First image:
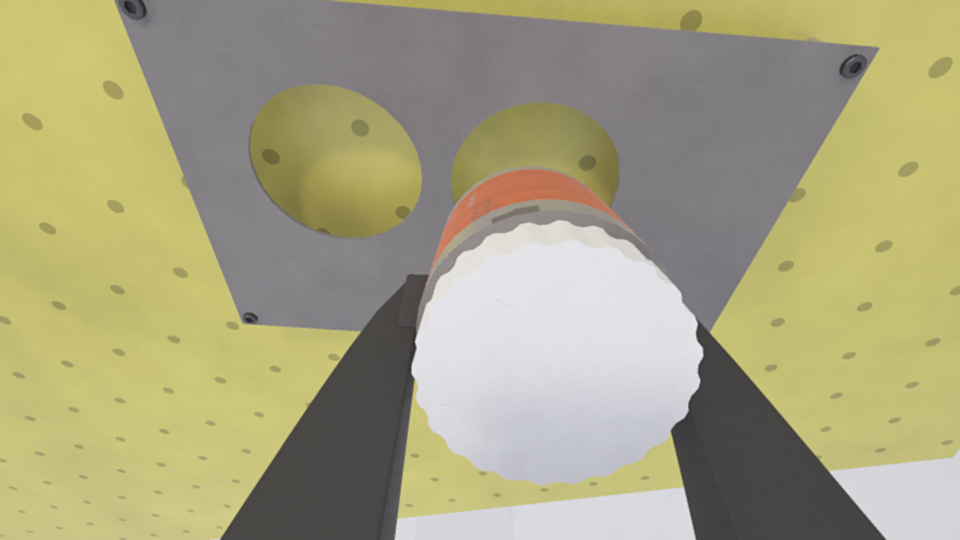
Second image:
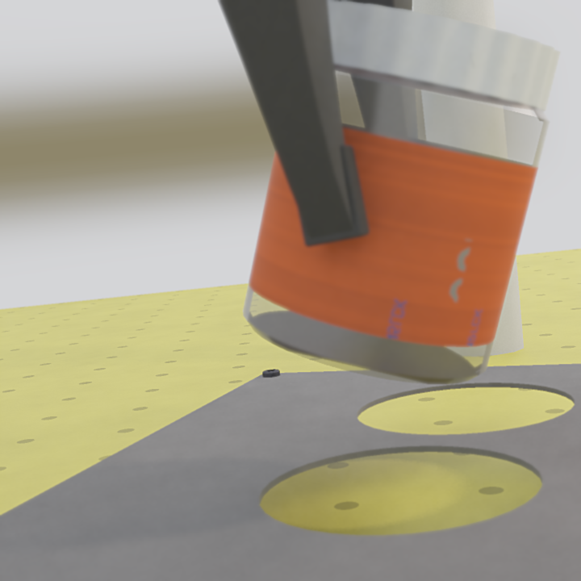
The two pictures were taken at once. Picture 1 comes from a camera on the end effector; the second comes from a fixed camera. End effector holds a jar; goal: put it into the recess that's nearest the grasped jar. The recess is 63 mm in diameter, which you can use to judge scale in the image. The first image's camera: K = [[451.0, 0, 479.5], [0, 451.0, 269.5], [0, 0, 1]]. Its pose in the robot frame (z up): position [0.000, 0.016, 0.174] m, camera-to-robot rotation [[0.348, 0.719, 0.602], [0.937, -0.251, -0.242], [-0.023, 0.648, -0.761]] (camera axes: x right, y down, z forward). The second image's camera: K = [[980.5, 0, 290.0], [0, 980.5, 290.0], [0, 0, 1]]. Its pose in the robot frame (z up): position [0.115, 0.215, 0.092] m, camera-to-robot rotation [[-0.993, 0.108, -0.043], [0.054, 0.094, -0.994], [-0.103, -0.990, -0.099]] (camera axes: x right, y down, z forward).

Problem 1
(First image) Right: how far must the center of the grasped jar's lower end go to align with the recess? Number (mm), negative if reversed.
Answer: 5.1

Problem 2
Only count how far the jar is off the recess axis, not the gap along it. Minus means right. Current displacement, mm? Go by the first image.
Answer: 5.1 mm

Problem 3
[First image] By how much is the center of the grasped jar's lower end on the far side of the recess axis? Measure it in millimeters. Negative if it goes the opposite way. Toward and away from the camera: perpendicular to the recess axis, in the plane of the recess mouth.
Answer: 5.3

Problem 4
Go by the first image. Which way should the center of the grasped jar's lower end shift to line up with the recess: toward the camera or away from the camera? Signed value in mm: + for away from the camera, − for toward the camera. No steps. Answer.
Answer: -5.3

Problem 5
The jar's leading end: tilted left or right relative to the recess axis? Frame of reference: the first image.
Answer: Left

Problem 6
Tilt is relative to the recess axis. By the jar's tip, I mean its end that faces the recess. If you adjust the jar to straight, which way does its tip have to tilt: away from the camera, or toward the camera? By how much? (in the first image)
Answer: Toward the camera, 18 degrees

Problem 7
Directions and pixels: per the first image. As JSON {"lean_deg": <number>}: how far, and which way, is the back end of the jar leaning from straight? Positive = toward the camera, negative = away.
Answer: {"lean_deg": 18}

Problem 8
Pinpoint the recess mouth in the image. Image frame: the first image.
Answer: [534, 186]

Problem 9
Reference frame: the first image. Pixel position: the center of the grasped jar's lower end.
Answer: [526, 250]

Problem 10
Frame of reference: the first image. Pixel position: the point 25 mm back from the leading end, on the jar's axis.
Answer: [533, 280]

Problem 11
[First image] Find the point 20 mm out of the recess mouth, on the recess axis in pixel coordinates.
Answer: [538, 215]

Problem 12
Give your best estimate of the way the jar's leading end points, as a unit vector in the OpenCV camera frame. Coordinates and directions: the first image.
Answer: [0.02, -0.37, 0.93]

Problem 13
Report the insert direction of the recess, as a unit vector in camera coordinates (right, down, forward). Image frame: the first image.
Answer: [0.02, -0.65, 0.76]

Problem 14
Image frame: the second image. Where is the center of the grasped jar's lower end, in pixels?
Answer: [362, 344]

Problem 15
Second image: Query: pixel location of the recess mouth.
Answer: [398, 484]

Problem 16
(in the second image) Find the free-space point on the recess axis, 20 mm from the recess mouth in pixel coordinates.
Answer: [389, 397]

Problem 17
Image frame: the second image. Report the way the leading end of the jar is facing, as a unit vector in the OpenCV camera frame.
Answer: [-0.20, 0.96, 0.19]

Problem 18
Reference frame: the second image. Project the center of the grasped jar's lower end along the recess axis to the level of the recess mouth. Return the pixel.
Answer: [375, 479]

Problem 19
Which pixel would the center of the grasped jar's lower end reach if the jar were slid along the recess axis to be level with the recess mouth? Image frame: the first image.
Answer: [522, 200]

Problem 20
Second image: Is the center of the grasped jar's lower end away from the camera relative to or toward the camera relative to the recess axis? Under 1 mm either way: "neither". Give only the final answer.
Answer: Away
